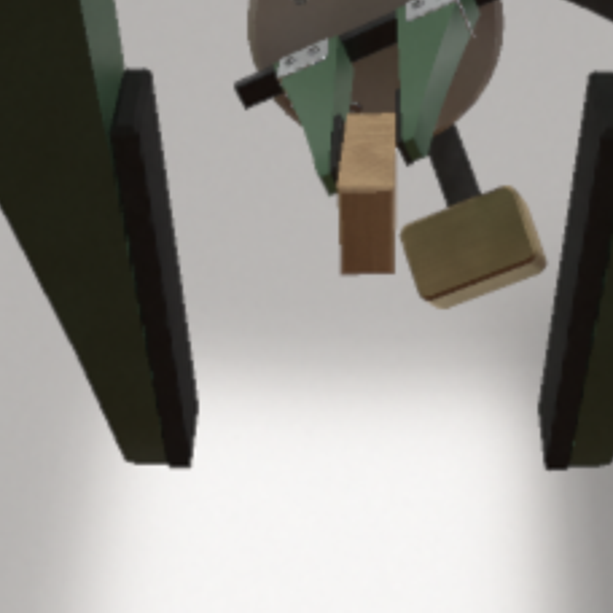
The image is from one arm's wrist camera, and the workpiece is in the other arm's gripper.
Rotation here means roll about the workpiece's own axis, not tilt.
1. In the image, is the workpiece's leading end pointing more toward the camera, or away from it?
Toward
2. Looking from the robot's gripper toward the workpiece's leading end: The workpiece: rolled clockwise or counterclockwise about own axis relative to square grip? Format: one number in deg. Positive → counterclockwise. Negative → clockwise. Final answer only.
23
